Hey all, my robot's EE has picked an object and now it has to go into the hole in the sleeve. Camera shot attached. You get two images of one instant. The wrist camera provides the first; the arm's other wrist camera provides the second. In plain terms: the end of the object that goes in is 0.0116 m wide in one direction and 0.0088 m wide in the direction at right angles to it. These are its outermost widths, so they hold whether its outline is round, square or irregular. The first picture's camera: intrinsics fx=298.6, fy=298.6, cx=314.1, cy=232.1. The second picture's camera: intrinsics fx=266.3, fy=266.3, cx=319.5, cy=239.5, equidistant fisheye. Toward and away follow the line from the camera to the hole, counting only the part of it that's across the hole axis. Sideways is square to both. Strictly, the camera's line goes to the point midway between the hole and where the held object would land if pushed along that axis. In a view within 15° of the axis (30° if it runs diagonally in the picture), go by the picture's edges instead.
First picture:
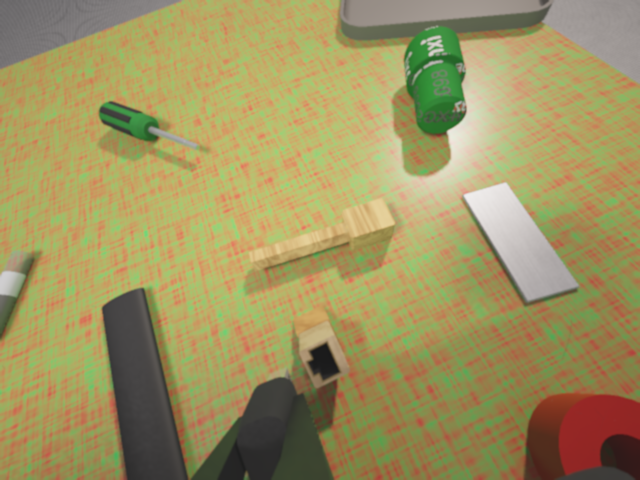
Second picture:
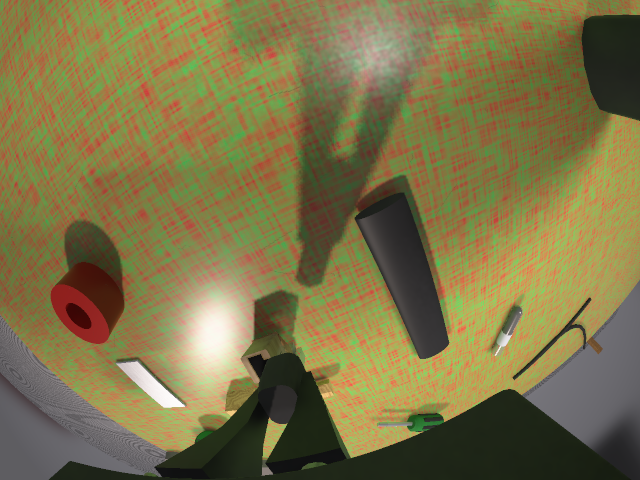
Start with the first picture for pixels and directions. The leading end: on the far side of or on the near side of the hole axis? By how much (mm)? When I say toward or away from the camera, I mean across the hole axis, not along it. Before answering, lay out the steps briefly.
The first picture: leading end at (284, 385), hole at (324, 361)
The second picture: leading end at (291, 355), hole at (260, 367)
Let g be the gap along the axis, d the offset away from the first picture's camera, and s the offset to the right in the first picture
s ≈ -15.4 mm
In the first picture it looks 4.1 mm out along the axis: 0.38 g + 0.91 d + 0.16 s = 4.1
In the second picture it looks -11.5 mm out along the axis: 0.55 g - 0.7 d + 0.46 s = -11.5
Solving: g = 0.8 mm, d = 6.9 mm
Answer: far side, 6.9 mm
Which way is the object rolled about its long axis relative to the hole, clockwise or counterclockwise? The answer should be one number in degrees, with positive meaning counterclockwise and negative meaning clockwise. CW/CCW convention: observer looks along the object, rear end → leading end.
-4
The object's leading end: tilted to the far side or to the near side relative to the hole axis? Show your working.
Leading end at (284, 385)
30 mm back along its center line: (271, 437)
If it were straight, that would be at (279, 440)
The difference has a component of 4.3 px to the near side
At about 3.88 px/mm, that's 4.3 / 3.88 = 1.1 mm
Its rear end leans asin(1.1 / 30) = 2° that way, so its leading end points to the far side
Answer: far side
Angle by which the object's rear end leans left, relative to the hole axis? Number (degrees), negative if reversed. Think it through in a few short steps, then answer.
Leading end at (284, 385)
30 mm back along its center line: (271, 437)
If it were straight, that would be at (279, 440)
The difference has a component of 8.3 px left
At about 3.85 px/mm, that's 8.3 / 3.85 = 2.2 mm
Its rear end leans asin(2.2 / 30) = 4° that way, so its leading end points right
Answer: 4
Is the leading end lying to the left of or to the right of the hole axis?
left
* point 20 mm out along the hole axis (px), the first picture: (331, 388)
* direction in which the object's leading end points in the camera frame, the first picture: [0.01, 0.06, 1.00]
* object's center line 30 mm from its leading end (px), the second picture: (283, 395)
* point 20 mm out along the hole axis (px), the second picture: (247, 390)
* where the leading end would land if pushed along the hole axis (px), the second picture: (291, 354)
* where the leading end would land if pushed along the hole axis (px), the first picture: (284, 384)
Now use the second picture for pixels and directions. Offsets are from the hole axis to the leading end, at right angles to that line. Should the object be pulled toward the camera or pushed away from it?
pushed
